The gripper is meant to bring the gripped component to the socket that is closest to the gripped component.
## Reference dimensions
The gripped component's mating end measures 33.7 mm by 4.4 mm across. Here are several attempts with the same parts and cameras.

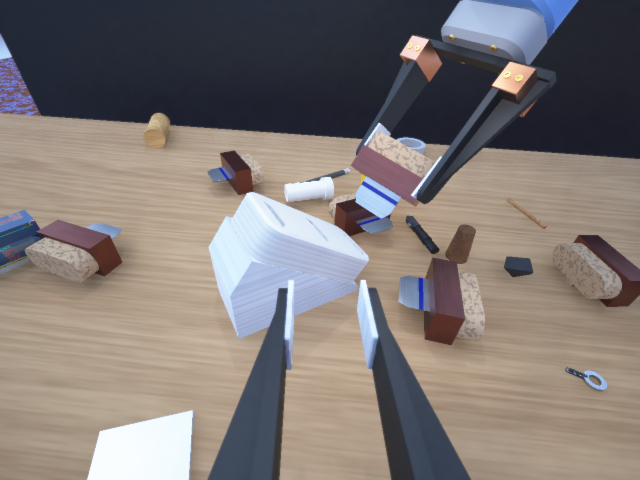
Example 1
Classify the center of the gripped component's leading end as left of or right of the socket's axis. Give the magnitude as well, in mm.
Left, 4.9 mm
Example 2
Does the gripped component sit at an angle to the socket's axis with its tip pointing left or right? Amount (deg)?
Right, 2.7°
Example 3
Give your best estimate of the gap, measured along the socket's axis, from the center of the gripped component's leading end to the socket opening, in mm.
30.2 mm

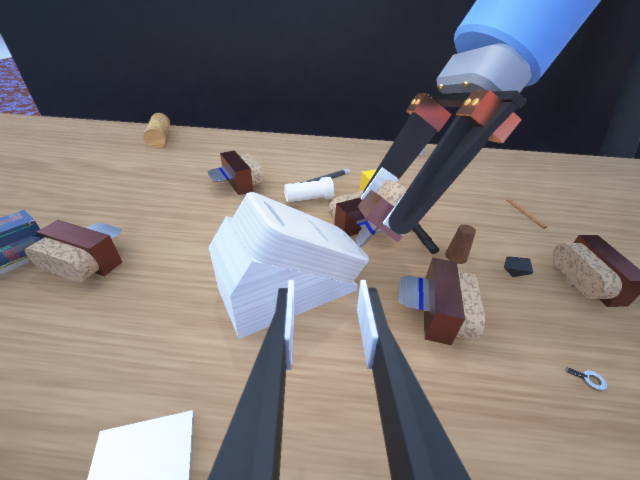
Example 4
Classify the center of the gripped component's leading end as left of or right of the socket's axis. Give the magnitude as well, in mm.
Right, 4.5 mm
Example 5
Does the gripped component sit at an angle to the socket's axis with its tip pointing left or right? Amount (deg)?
Left, 2.8°
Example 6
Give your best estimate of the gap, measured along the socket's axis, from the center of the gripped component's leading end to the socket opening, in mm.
2.9 mm

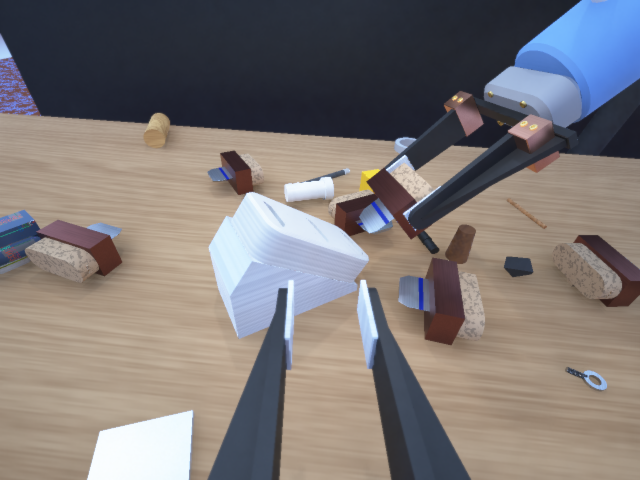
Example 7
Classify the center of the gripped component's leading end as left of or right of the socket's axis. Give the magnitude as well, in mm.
0.0 mm
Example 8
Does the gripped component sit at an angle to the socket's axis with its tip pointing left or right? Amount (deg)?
Left, 17.2°
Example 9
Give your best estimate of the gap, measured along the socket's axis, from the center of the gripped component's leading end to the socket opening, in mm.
18.1 mm

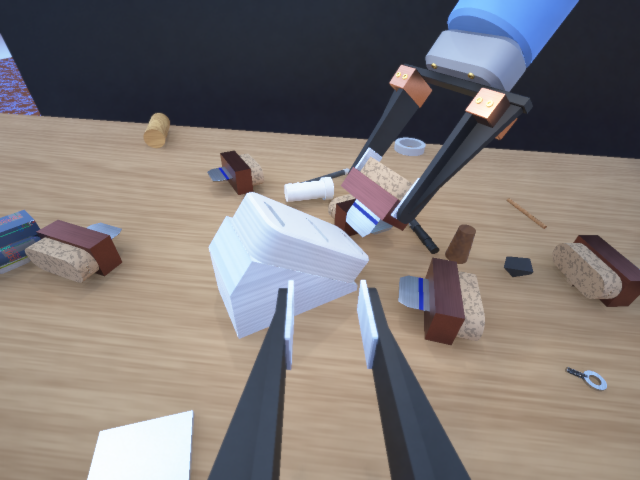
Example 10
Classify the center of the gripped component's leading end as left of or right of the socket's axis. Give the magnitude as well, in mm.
Left, 5.0 mm
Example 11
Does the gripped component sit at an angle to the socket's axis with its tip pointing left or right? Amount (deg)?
0.0°
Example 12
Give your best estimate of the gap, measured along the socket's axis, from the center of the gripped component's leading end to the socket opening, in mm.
10.0 mm

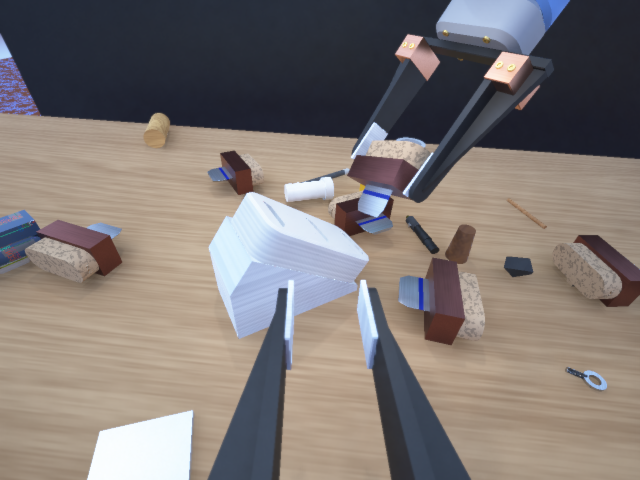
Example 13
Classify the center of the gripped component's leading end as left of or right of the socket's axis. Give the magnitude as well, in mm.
Left, 3.1 mm
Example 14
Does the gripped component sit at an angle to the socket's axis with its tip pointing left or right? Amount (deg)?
Right, 10.8°
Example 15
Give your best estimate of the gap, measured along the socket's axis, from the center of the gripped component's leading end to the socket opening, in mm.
28.8 mm

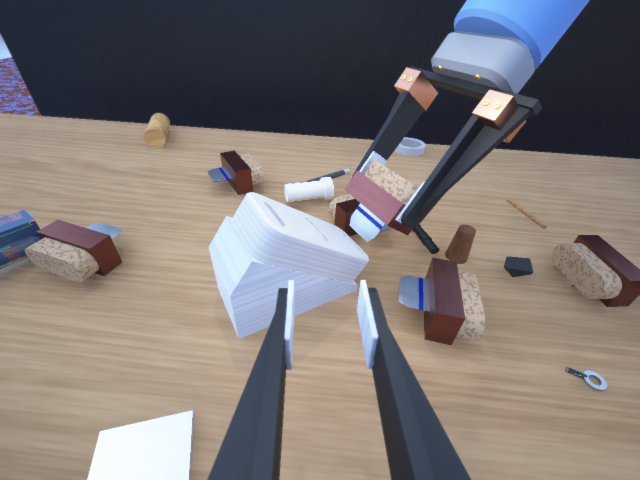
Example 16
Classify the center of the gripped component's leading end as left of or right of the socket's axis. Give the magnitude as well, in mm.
0.0 mm
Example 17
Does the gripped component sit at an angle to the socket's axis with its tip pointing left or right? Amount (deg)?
Right, 0.2°
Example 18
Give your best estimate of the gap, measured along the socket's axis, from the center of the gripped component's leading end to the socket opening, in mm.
9.7 mm
